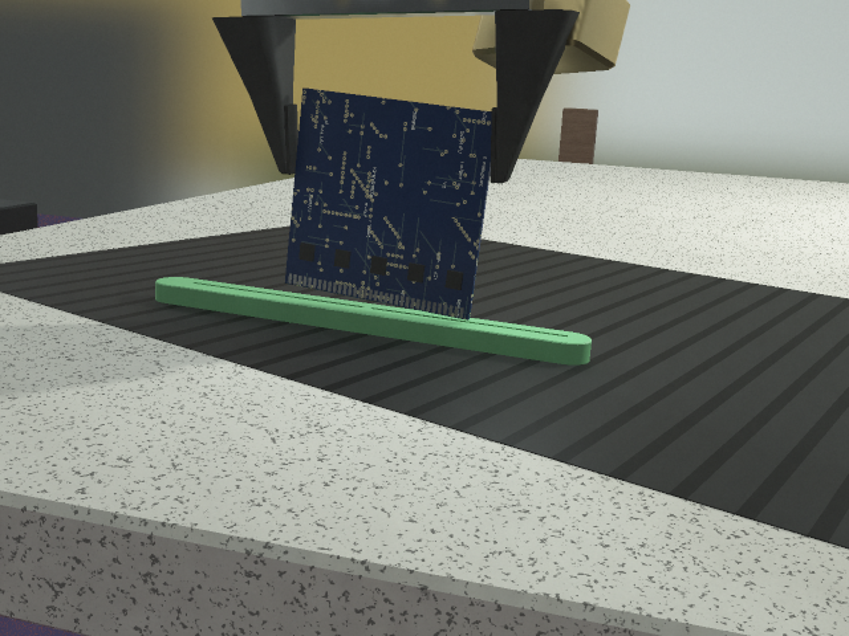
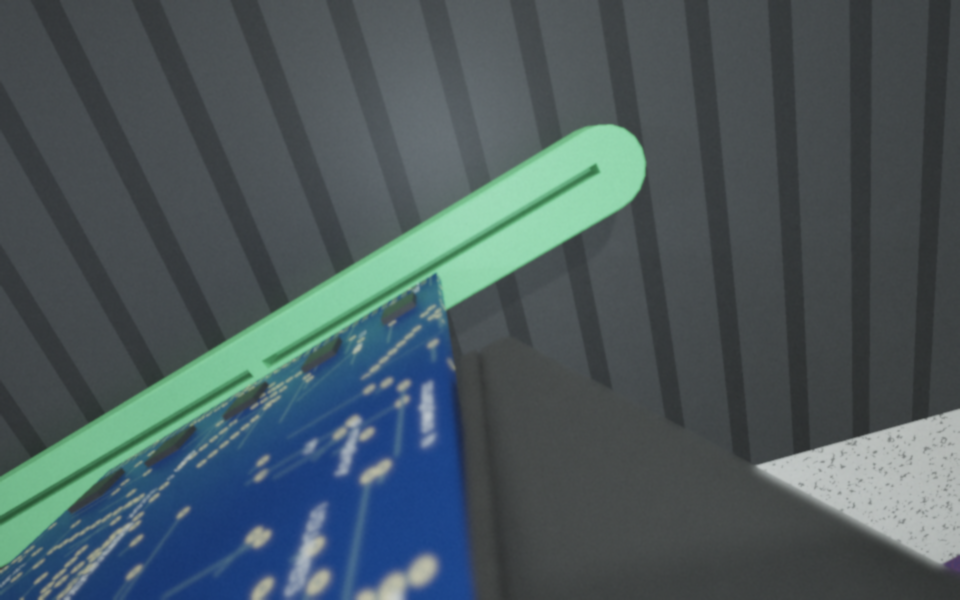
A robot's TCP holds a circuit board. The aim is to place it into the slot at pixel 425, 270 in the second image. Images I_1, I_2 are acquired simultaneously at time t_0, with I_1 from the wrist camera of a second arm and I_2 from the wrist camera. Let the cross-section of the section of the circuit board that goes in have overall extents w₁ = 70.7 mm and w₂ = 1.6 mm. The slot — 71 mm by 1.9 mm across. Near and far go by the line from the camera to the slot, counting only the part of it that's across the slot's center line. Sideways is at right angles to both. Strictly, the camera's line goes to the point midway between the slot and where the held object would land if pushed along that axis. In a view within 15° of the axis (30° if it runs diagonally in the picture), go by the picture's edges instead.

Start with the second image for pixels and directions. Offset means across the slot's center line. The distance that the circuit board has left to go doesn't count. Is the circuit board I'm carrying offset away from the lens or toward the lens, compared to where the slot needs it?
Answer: It's offset away from the lens.
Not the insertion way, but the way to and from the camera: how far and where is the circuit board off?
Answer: 30 mm too far from the camera
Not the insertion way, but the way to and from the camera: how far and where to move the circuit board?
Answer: 30 mm closer to the camera
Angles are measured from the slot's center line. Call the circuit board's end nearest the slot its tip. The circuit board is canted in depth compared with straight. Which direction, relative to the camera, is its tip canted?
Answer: Away from the camera
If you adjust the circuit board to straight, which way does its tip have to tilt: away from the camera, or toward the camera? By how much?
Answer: Toward the camera, 4 degrees
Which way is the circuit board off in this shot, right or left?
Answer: It's off to the left.
